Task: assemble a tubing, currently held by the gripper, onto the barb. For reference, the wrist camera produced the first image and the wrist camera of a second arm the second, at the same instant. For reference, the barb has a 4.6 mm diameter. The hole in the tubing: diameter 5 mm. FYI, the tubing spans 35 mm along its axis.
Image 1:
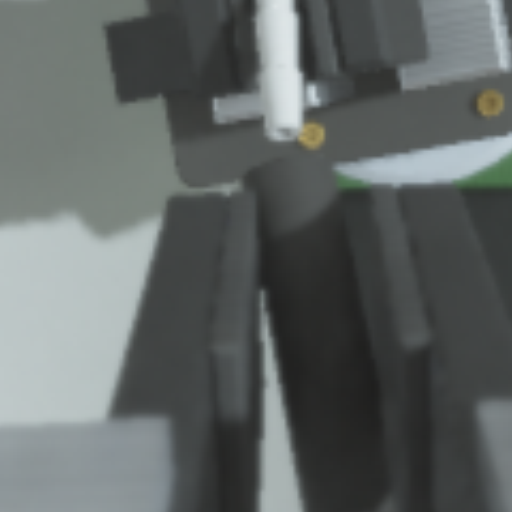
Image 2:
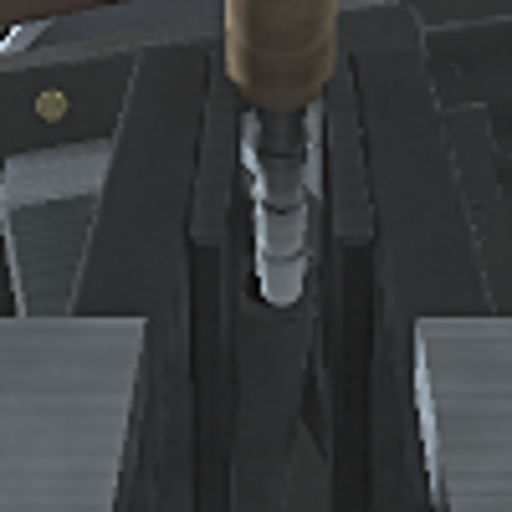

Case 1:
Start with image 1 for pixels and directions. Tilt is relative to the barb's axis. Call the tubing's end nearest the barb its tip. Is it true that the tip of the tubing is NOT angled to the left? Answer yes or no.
no

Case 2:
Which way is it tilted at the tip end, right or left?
left

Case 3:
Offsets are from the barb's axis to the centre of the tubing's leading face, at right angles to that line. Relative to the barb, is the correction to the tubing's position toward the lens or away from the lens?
Away from the lens

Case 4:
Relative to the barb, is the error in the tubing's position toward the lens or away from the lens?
Toward the lens

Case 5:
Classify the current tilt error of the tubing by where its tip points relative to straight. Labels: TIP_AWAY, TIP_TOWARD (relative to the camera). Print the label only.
TIP_TOWARD
